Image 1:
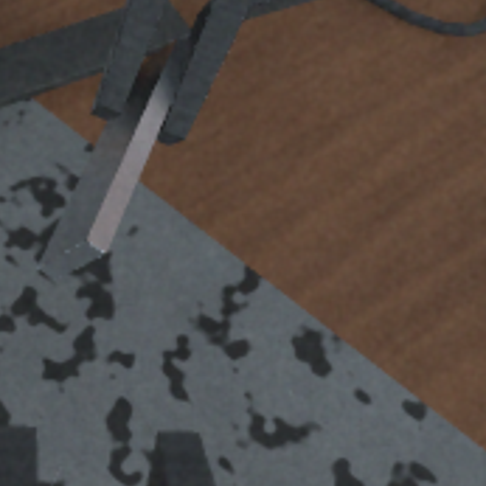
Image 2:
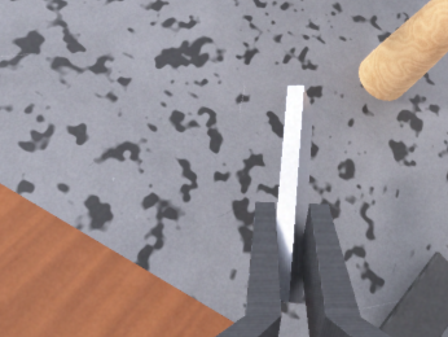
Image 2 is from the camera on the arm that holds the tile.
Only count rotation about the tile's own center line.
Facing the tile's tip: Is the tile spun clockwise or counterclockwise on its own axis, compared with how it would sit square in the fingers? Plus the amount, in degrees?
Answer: Clockwise, 18.5 deg
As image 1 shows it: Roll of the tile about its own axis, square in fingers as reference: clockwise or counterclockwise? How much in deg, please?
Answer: Clockwise, 18.5 deg
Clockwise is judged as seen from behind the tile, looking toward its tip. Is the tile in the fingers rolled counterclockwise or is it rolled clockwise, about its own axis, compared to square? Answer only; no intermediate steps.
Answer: Counterclockwise
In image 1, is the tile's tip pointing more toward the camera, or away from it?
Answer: Toward
